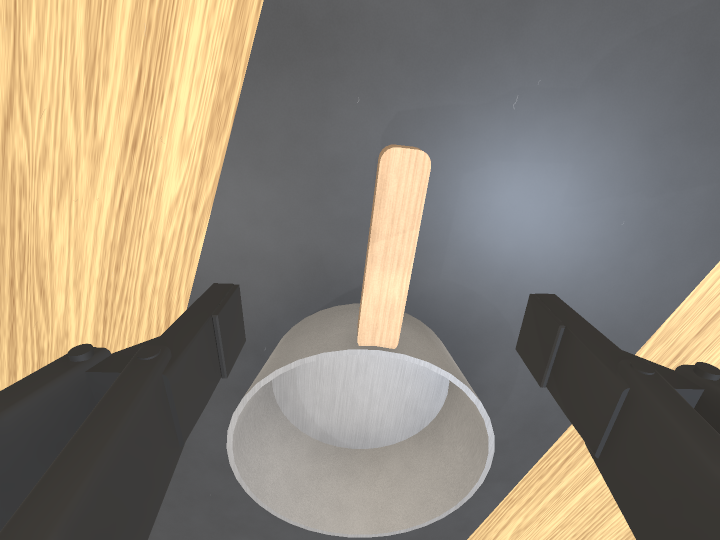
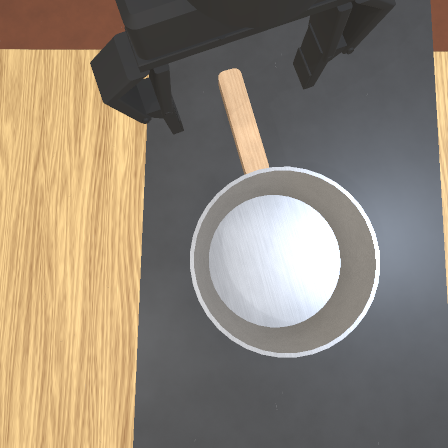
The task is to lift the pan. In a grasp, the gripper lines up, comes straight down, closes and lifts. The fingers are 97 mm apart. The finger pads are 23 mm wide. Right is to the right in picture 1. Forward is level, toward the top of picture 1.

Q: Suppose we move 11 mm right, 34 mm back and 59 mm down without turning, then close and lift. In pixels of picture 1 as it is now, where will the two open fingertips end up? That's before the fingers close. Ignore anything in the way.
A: [305, 311] and [485, 316]

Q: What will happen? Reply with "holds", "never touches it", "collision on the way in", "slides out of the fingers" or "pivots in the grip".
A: pivots in the grip
